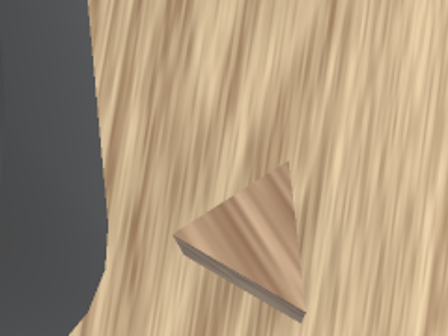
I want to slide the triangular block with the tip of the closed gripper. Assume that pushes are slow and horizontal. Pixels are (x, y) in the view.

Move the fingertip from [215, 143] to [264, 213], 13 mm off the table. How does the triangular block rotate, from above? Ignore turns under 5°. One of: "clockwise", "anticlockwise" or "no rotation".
clockwise

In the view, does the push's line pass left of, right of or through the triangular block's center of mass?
Right of it

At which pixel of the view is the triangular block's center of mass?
[256, 246]

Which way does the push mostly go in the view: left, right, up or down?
down
